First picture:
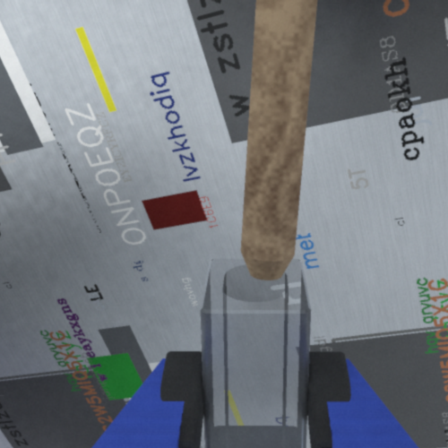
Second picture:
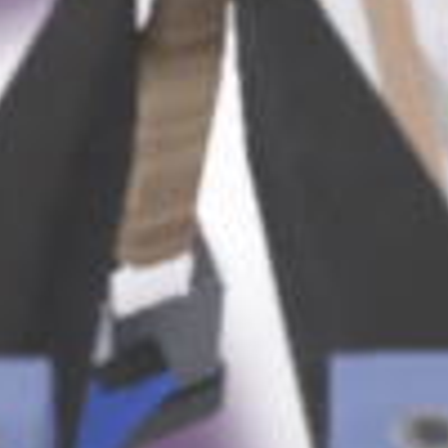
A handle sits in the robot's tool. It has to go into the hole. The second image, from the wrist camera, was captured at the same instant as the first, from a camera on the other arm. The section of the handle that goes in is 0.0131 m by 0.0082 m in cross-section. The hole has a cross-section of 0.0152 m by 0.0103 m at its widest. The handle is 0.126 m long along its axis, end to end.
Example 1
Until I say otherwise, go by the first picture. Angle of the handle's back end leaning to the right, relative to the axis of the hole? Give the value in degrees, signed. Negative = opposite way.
4
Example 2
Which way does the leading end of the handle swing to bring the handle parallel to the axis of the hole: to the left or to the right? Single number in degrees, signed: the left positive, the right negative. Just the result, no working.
-4
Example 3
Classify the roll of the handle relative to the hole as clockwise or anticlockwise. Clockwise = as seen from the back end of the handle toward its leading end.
clockwise
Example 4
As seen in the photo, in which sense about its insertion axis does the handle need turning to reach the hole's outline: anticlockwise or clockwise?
anticlockwise
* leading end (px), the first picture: (266, 271)
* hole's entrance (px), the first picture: (255, 281)
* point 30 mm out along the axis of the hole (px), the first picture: (255, 90)
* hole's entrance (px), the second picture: (152, 250)
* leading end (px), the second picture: (151, 254)
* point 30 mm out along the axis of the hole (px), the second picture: (155, 143)
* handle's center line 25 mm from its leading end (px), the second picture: (164, 171)
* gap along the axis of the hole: 2.2 mm
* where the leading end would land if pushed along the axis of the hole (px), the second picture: (151, 261)
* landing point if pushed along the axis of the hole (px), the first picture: (266, 284)
